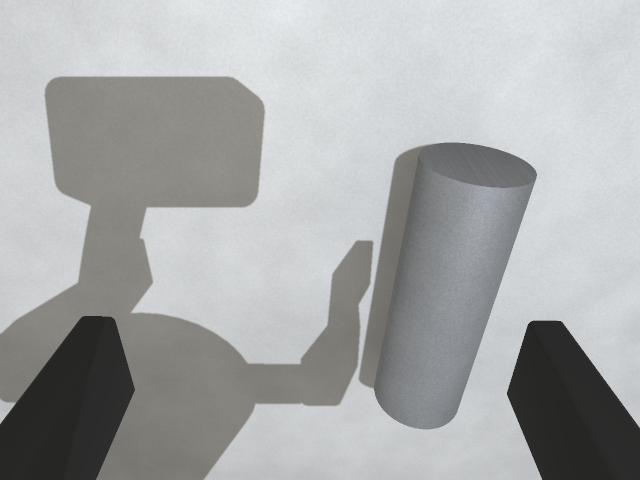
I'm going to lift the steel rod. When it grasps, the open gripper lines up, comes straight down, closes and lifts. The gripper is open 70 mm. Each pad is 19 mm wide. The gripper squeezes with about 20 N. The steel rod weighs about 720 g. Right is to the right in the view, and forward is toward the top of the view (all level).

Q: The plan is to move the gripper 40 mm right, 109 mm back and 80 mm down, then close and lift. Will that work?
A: No.

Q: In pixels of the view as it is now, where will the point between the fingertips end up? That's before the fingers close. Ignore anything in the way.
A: (412, 404)

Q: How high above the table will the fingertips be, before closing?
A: 9 mm

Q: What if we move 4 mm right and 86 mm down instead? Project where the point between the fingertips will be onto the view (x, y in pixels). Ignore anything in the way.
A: (336, 168)
